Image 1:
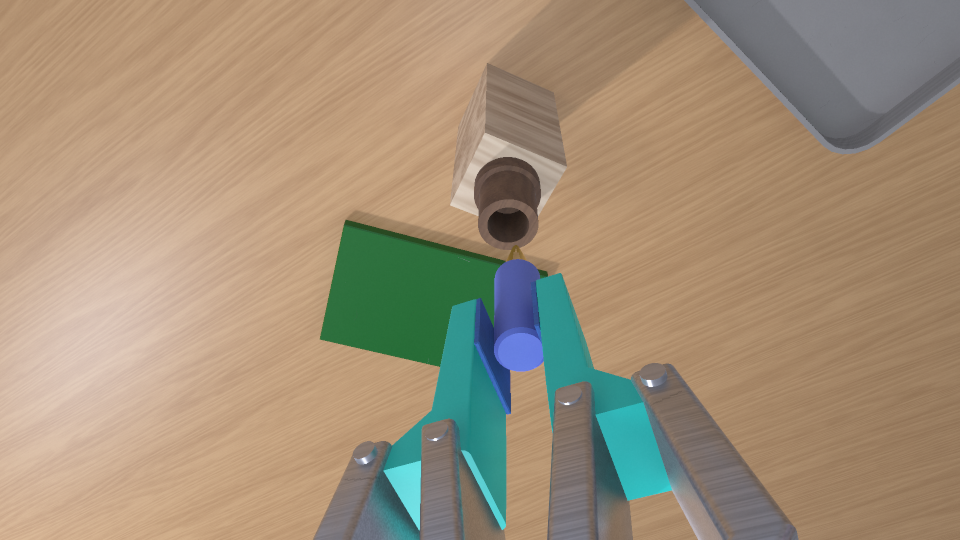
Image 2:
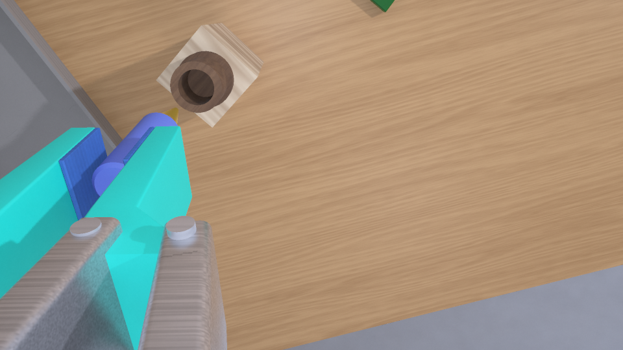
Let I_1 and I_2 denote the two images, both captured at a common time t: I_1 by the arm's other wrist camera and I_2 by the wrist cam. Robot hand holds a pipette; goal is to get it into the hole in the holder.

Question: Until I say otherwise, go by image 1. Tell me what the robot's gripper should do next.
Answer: Tilt the pipette's tail end 9° away from the camera, pivoting on its leading end. Move the pipette 2 mm left and 6 mm away from the camera. Then slide it straight in.
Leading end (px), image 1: (515, 248)
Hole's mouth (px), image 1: (508, 225)
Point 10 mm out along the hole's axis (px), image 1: (508, 241)
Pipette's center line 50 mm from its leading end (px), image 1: (520, 337)
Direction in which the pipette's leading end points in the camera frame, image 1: [0.03, -0.48, 0.88]
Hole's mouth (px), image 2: (196, 87)
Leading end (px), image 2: (175, 110)
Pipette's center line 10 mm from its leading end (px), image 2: (168, 120)
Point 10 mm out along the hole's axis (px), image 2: (191, 91)
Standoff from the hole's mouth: 22 mm
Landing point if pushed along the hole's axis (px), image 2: (188, 99)
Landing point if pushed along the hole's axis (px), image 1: (514, 211)
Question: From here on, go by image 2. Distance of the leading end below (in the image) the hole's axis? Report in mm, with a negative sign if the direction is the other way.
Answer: 5
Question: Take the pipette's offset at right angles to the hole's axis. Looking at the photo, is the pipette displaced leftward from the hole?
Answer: Yes
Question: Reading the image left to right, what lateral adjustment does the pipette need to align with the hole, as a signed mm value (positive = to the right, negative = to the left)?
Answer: +4 mm
